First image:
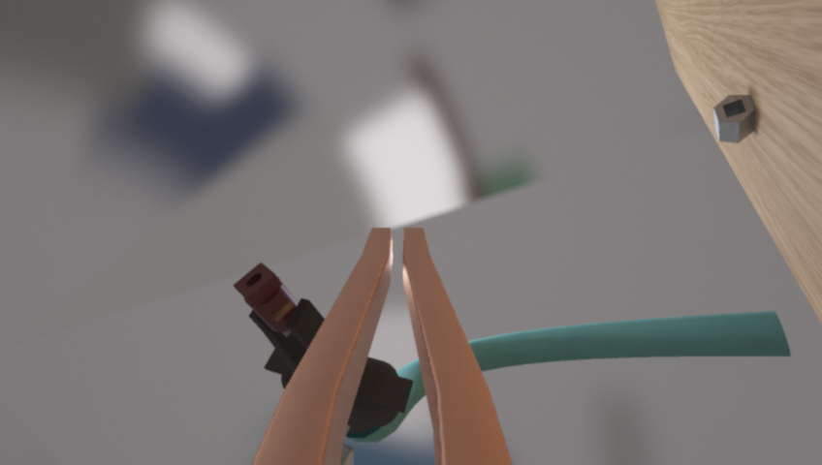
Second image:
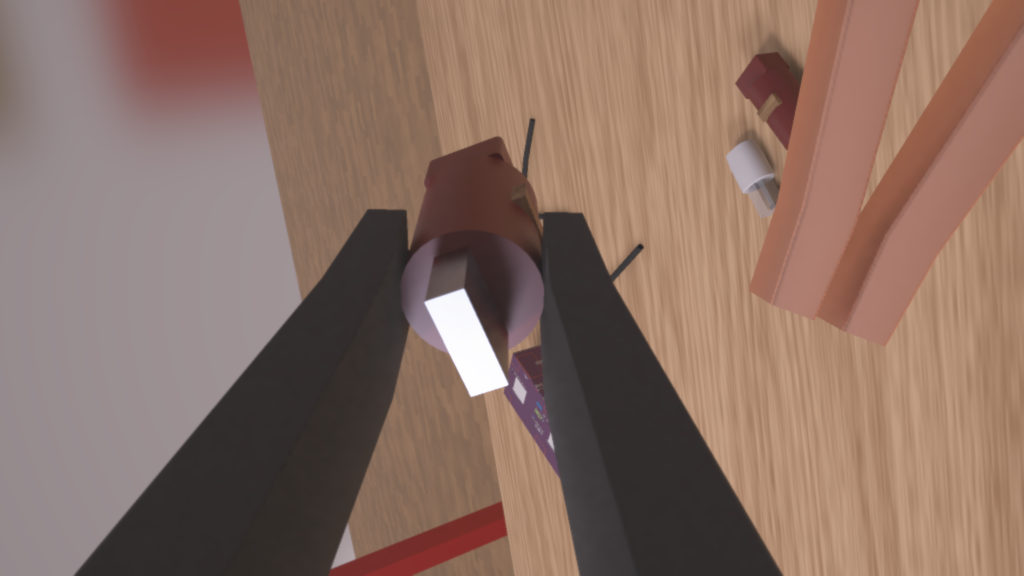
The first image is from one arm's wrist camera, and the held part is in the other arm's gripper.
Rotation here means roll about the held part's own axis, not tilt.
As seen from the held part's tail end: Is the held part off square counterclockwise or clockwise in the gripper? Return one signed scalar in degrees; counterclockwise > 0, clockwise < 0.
22

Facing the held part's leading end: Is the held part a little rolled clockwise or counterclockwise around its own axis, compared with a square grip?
Clockwise

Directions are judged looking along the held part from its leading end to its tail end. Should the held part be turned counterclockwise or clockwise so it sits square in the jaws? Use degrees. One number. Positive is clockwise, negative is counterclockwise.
-22

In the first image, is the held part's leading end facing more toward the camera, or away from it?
Toward
